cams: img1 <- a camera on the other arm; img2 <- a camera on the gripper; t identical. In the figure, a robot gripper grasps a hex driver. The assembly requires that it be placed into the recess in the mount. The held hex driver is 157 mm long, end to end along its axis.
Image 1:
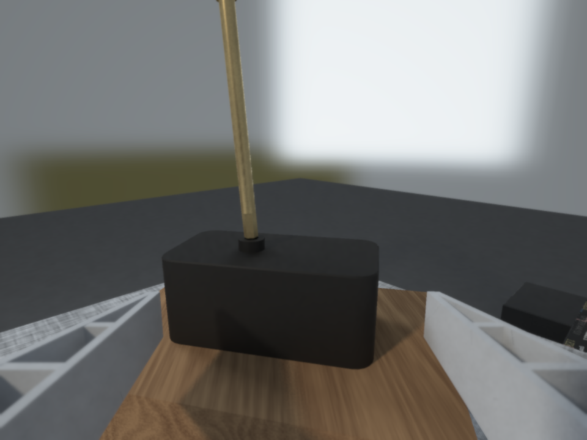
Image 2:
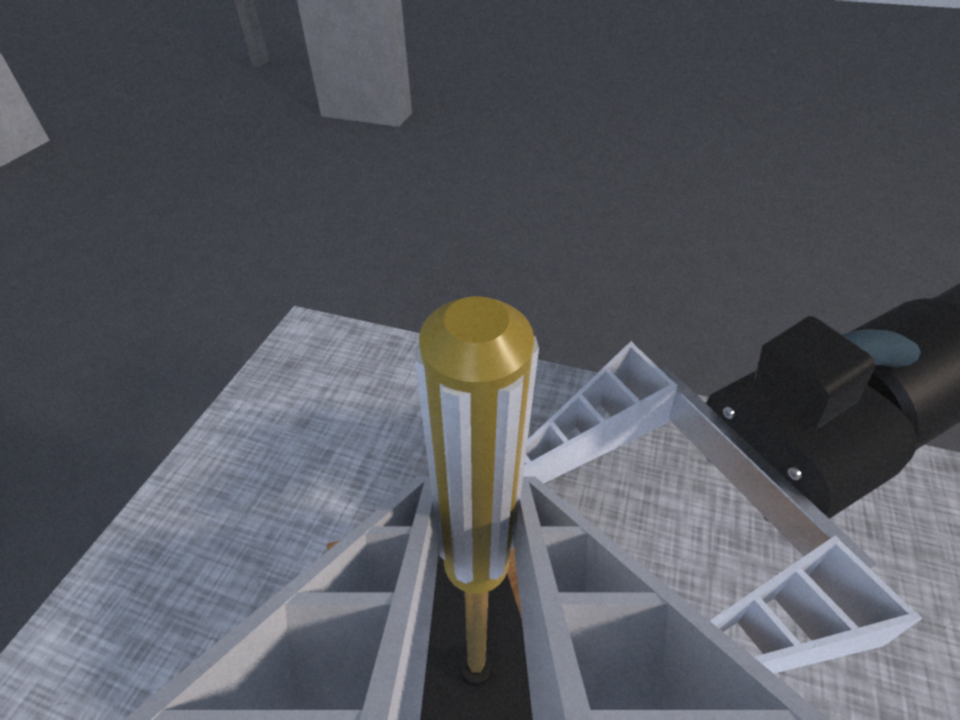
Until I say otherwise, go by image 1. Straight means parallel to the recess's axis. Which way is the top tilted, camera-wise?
Away from the camera.
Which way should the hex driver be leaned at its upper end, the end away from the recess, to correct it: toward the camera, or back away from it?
Toward the camera
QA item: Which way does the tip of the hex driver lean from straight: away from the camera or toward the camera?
The tip leans 2° toward the camera.
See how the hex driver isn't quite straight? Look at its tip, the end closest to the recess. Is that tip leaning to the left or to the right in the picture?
Right
